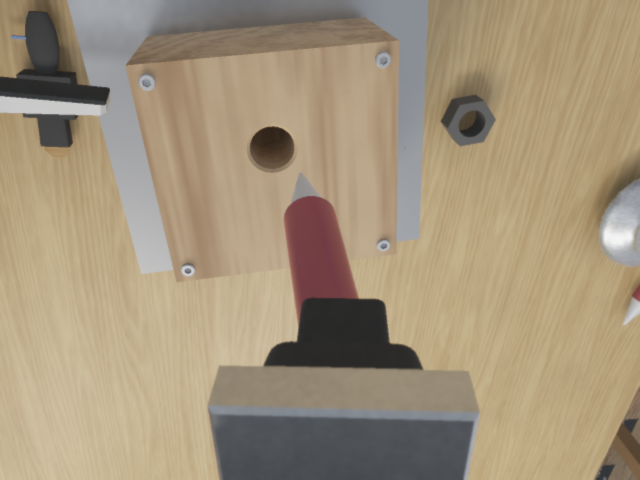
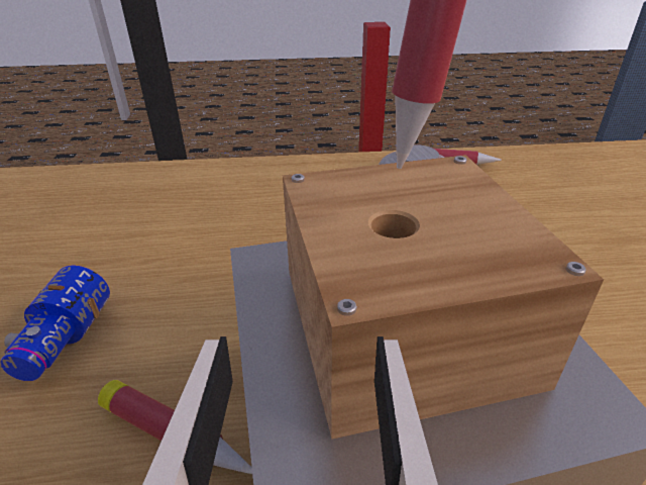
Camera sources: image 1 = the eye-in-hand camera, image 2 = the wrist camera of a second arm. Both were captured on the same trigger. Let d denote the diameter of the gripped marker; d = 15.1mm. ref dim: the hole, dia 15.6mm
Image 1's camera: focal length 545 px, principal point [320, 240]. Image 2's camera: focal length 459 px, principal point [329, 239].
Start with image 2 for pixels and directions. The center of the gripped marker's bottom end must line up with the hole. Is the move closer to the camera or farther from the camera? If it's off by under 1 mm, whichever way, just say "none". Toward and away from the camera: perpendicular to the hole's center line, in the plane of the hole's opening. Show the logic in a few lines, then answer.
Image 2: leading end at [399, 167], hole at [393, 223]
Image 1: leading end at [300, 174], hole at [272, 149]
Let g be the gap along the axis, d the offset away from image 2's camera, and s the offset to the right in image 2
s ≈ 0.0 mm
In image 2 it looks 18.8 mm out along the axis: 0.84 g + 0.55 d = 18.8
In image 1 it looks 7.5 mm across the axis (right is positive): 0.89 d - 0.45 s = 7.5
Solving: g = 16.9 mm, d = 8.4 mm
=> Closer
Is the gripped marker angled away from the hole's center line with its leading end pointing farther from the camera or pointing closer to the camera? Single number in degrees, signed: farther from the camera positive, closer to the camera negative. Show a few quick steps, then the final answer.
Leading end at [399, 167]
30 mm back along its center line: [420, 77]
If it were straight, that would be at [407, 77]
The difference has a component of 1.0 px farther from the camera
At about 0.96 px/mm, that's 1.0 / 0.96 = 1.0 mm
Its tail end leans asin(1.0 / 30) = 2° that way, so its leading end points closer to the camera
=> -2
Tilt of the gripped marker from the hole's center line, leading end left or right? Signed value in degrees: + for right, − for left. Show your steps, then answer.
Leading end at [399, 167]
30 mm back along its center line: [420, 77]
If it were straight, that would be at [407, 77]
The difference has a component of 12.5 px right
At about 3.37 px/mm, that's 12.5 / 3.37 = 3.7 mm
Its tail end leans asin(3.7 / 30) = 7° that way, so its leading end points left
=> -7
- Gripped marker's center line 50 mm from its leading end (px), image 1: [321, 275]
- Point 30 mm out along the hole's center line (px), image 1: [279, 184]
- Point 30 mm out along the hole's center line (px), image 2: [401, 141]
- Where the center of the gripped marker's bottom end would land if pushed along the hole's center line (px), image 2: [395, 210]
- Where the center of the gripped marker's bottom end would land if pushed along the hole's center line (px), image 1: [295, 155]
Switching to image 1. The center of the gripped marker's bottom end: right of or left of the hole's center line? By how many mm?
Right, 7.2 mm
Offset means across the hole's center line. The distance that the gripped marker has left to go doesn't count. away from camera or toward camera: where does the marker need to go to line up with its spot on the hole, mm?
toward camera, 4.2 mm
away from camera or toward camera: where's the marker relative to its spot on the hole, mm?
away from camera, 4.2 mm
